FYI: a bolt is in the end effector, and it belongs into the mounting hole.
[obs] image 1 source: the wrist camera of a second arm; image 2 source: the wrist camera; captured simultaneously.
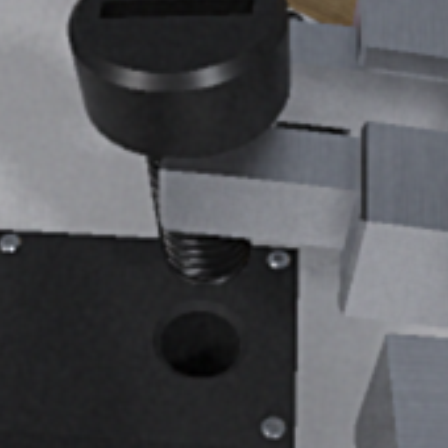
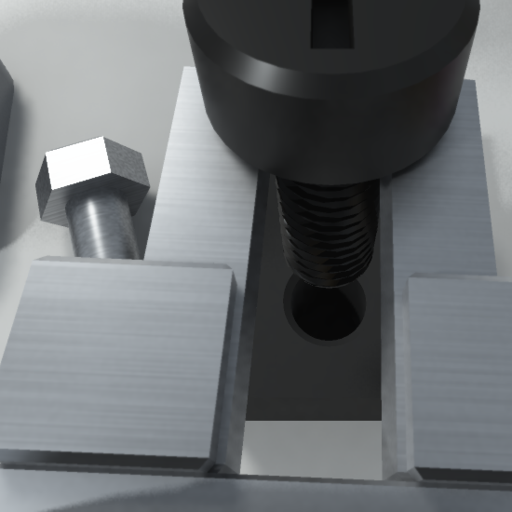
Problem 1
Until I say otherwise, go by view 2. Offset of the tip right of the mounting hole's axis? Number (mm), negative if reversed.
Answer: -1.0
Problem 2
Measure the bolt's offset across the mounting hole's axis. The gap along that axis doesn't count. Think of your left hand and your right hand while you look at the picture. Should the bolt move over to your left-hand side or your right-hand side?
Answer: It should move over to the right-hand side.
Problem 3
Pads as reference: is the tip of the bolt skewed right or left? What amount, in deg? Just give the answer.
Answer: right, 1.5°
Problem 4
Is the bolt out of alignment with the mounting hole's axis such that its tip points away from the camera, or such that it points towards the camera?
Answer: towards
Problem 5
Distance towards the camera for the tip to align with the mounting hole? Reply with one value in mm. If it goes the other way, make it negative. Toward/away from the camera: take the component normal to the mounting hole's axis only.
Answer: -0.6
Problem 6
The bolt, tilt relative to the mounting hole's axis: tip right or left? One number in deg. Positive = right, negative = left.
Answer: 1.8
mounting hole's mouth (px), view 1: [200, 339]
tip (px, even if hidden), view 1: [207, 252]
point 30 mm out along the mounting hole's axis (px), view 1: [204, 268]
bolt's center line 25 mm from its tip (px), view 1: [198, 178]
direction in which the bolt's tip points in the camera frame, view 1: [0.11, 0.44, 0.89]
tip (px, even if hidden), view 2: [328, 248]
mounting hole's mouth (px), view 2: [328, 300]
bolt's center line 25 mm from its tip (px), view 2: [329, 182]
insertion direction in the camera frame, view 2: [-0.03, 0.53, 0.85]
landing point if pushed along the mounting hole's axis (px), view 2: [324, 301]
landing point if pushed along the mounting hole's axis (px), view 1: [202, 343]
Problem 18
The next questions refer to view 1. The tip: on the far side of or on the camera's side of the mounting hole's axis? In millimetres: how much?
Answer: camera's side, 1.0 mm
